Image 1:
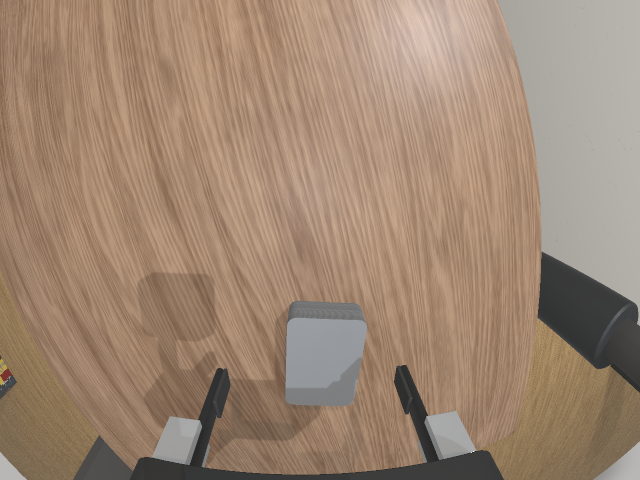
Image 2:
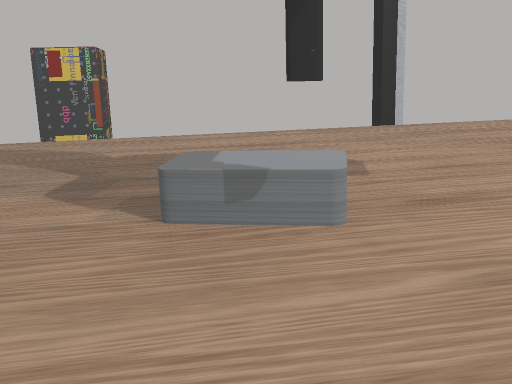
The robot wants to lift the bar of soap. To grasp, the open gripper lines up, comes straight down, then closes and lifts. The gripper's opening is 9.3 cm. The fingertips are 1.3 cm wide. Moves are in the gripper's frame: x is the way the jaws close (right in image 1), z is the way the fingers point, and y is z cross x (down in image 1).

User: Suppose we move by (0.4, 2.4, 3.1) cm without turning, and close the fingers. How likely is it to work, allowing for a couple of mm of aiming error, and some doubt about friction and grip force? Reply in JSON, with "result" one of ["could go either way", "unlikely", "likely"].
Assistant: {"result": "unlikely"}

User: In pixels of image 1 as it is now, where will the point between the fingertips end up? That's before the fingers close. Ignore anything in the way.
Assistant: (318, 374)

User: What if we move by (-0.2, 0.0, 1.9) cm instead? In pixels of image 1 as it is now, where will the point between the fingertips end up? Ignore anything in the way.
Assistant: (308, 357)

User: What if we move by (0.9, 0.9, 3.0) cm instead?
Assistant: (325, 357)

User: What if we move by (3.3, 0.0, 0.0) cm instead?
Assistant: (371, 375)

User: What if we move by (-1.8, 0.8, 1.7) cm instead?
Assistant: (283, 370)

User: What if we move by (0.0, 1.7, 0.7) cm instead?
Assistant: (312, 391)

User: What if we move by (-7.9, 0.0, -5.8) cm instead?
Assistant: (137, 447)

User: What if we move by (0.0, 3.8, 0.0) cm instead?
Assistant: (313, 421)
